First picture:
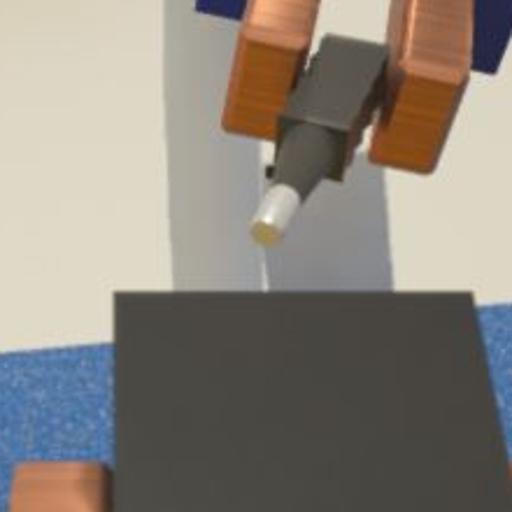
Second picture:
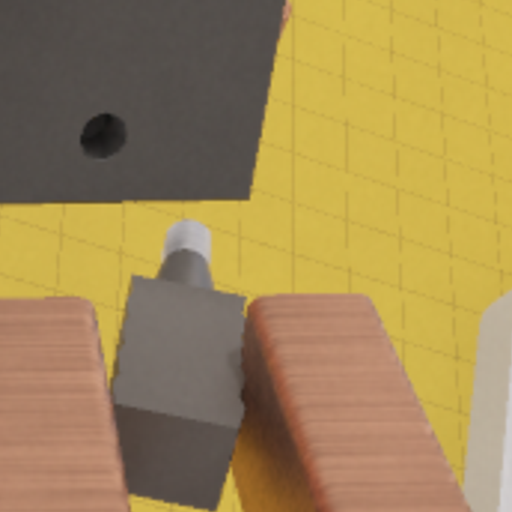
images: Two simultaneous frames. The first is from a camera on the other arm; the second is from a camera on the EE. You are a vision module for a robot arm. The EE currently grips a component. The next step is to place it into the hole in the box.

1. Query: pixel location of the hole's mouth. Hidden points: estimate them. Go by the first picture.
[282, 390]
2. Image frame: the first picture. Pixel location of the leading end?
[265, 234]
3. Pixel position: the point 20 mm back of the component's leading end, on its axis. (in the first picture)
[308, 153]
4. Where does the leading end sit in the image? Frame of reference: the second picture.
[188, 239]
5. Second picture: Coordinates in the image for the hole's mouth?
[103, 137]
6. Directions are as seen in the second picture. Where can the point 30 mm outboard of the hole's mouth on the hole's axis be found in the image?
[189, 231]
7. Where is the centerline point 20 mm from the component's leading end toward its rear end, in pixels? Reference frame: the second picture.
[179, 323]
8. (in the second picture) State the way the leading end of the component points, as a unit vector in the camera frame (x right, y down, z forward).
[0.17, -0.51, 0.84]
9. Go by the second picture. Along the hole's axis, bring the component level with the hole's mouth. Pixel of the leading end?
[103, 145]
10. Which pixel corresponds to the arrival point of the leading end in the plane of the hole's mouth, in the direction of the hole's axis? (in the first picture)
[280, 395]
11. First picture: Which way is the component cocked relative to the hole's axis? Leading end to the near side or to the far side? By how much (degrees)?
Near side, 7 degrees
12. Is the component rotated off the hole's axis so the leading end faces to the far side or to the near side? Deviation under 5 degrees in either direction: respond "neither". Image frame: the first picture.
Near side
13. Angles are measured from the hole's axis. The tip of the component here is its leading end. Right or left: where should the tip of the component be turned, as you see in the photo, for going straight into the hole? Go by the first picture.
right
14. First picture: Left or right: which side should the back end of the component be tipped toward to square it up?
Left
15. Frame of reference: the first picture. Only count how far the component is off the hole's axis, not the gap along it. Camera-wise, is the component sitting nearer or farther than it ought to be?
farther
